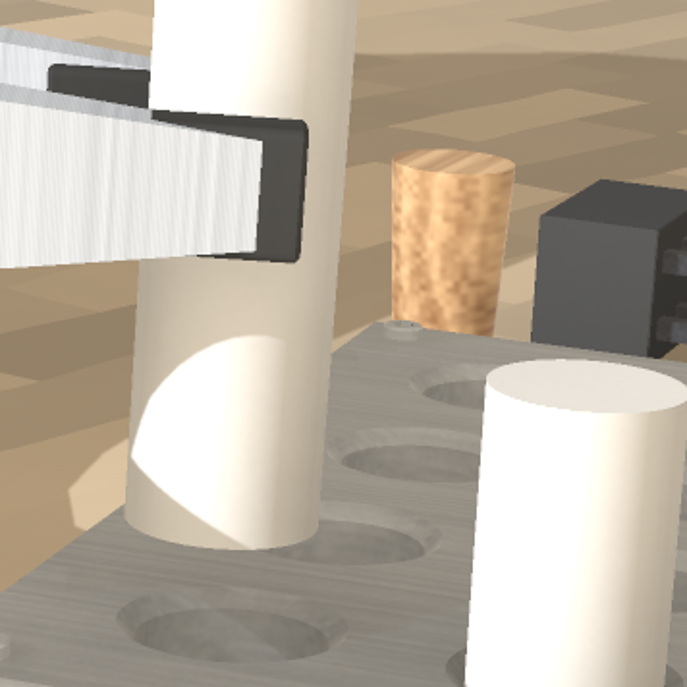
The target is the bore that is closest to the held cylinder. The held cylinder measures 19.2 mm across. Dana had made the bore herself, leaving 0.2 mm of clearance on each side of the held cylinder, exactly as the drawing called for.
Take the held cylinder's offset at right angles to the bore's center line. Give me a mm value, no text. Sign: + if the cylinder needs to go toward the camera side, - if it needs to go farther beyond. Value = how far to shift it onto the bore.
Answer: 3.8

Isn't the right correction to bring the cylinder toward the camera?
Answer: Yes

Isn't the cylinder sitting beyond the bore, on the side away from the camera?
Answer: Yes

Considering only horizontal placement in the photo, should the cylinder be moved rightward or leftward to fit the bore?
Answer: It should be moved rightward.

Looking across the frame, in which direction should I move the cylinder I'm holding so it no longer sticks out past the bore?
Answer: To the right.
